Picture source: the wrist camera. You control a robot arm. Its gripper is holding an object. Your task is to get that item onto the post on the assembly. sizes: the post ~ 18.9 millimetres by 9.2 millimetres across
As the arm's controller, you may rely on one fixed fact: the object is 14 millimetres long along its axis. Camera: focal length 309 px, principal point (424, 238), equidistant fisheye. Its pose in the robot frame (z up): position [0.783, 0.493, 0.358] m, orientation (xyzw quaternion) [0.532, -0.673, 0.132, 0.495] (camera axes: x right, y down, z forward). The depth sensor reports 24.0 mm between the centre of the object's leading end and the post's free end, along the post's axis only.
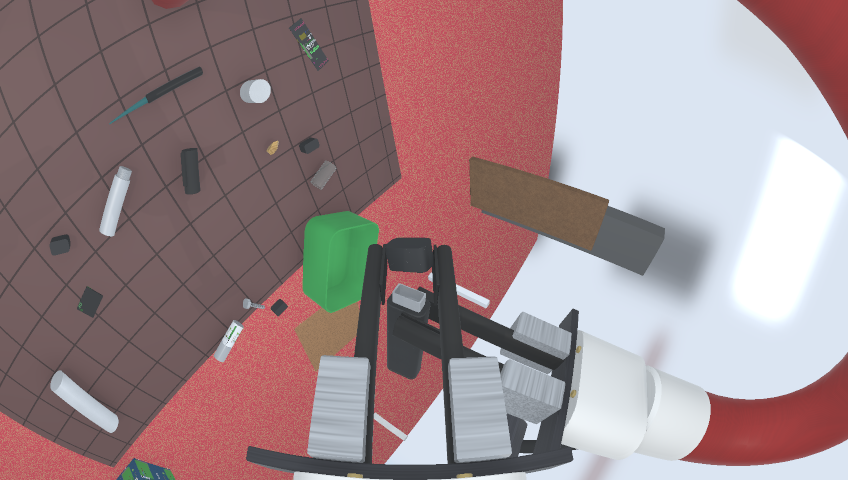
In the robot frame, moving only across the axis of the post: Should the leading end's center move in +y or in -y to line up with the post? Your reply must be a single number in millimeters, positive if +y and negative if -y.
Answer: -1.8

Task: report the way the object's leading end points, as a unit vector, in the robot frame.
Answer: [-0.96, 0.03, 0.29]

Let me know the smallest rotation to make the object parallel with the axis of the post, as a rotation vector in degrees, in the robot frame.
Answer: [1, -21, 4]

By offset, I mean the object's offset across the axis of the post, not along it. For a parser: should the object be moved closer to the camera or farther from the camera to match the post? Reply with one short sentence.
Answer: It should be moved farther from the camera.

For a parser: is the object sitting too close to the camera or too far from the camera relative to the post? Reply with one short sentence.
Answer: It is too close to the camera.

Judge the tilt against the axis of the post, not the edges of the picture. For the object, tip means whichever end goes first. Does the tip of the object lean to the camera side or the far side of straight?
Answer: It leans to the camera side, by 16°.

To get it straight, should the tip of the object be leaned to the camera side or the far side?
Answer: Lean it 16° to the far side.

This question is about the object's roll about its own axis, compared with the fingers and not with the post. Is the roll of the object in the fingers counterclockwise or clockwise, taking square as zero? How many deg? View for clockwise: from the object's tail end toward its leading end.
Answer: 27° clockwise

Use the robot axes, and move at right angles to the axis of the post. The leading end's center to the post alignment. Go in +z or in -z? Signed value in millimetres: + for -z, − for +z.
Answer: +1.6

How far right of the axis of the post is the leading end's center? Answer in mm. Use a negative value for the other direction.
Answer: +0.3

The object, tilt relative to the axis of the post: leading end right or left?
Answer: Right

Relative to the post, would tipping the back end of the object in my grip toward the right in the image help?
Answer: Yes

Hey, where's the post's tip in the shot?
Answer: (409, 293)

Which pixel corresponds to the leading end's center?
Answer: (412, 266)

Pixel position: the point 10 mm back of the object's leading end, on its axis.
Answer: (408, 249)

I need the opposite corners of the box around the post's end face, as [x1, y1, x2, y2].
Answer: [391, 282, 426, 303]

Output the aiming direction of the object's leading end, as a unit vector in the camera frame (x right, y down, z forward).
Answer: [0.16, 0.92, 0.35]

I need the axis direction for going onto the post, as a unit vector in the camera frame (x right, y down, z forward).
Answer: [-0.09, 0.80, 0.60]

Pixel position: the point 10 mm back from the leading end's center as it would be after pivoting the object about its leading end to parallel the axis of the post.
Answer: (413, 251)

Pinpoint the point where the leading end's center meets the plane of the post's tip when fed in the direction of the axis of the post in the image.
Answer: (409, 296)
